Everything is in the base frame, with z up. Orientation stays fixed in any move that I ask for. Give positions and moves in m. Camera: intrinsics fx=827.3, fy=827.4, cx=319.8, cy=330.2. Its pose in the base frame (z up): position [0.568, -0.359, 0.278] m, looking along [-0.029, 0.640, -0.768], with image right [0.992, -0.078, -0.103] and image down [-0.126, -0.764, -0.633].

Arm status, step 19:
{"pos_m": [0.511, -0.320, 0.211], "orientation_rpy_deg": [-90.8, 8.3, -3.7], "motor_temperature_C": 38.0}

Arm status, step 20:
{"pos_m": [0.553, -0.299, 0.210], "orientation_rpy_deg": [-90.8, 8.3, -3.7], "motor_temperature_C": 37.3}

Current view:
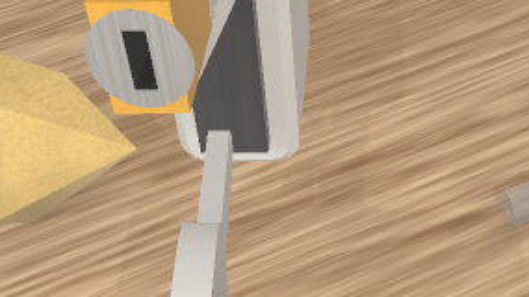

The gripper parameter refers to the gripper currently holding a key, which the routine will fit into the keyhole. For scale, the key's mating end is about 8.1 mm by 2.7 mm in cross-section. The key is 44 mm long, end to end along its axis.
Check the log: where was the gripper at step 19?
[0.511, -0.320, 0.211]

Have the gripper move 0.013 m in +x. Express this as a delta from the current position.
[0.013, 0.000, 0.000]

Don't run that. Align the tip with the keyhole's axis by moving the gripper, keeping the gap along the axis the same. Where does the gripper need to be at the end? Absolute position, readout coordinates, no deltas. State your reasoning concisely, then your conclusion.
Now at [0.553, -0.299, 0.210]
Move by [-0.010, 0.001, 0.008]
x: 0.553 - 0.010 = 0.543
y: -0.299 + 0.001 = -0.298
z: 0.210 + 0.008 = 0.218
=> [0.543, -0.298, 0.218]
